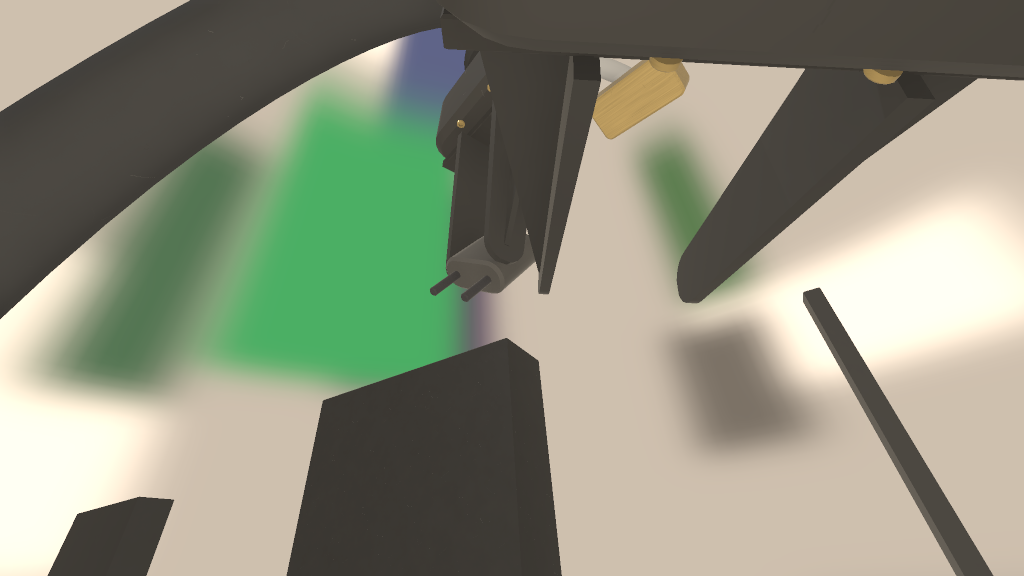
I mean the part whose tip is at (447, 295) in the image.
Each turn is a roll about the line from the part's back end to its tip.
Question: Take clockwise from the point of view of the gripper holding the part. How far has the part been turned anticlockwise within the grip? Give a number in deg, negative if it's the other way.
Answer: 31
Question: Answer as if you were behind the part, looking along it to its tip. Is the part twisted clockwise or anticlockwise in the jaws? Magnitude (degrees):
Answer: Anticlockwise, 31°
